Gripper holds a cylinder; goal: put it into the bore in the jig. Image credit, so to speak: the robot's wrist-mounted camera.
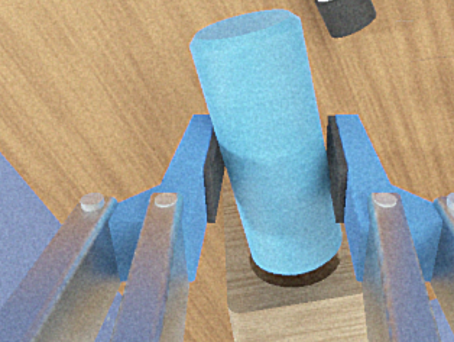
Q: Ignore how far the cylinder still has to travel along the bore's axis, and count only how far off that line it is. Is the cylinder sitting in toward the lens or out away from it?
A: in
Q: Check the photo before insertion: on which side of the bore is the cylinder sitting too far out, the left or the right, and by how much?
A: The right, 1 mm
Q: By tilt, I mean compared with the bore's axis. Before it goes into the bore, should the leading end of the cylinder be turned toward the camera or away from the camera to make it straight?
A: away
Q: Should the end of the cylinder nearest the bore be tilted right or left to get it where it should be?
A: left
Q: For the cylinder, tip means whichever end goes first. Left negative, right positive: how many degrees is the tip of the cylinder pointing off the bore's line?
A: 7°
